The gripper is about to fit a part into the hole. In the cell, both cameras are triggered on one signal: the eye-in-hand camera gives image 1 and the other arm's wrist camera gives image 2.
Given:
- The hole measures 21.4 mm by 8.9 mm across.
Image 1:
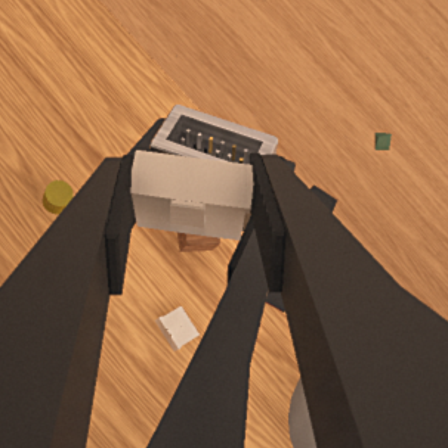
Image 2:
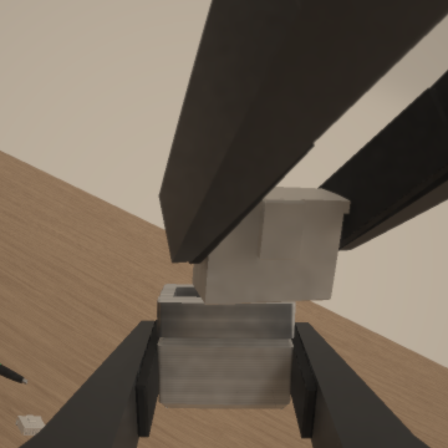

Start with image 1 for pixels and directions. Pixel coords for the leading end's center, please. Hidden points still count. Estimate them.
[191, 215]

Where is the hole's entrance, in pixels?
[214, 140]

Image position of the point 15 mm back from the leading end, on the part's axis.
[191, 182]

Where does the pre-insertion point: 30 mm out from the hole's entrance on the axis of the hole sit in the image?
[218, 46]

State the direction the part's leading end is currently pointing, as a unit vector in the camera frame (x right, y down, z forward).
[0.03, 0.58, 0.81]

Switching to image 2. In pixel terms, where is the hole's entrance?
[226, 292]

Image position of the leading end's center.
[261, 292]

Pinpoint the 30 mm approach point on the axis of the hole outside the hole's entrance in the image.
[228, 146]

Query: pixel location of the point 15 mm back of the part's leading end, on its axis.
[271, 202]

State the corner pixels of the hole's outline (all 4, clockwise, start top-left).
[176, 286], [275, 287], [279, 297], [172, 296]

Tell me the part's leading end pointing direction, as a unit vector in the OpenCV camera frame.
[-0.07, 0.94, 0.32]

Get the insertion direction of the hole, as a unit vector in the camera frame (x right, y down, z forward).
[-0.01, 0.98, 0.18]

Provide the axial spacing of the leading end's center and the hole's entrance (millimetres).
6.0 mm

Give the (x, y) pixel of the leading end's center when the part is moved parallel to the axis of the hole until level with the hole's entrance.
[260, 328]

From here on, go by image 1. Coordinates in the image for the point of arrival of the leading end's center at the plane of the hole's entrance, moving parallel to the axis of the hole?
[191, 230]

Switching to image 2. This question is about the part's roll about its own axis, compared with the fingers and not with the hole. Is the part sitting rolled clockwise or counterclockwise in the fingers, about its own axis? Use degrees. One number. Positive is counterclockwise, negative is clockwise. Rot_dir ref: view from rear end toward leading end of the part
-10

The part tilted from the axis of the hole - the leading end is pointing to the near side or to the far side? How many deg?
far side, 8°

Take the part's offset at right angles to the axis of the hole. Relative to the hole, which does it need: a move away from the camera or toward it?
away

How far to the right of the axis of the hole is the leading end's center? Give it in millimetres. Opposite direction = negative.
6.4

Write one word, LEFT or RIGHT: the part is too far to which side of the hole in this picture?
RIGHT

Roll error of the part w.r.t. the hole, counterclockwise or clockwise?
counterclockwise

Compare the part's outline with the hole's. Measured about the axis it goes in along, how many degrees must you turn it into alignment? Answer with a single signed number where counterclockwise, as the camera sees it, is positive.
-16 degrees

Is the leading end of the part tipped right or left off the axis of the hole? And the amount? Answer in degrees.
left, 4°

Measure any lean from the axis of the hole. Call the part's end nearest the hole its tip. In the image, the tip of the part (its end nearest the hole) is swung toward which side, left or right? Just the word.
left

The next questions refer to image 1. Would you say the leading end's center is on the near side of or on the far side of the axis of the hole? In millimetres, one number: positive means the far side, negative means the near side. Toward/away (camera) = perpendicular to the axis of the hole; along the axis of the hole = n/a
-25.0

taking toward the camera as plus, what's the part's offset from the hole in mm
+25.0 mm
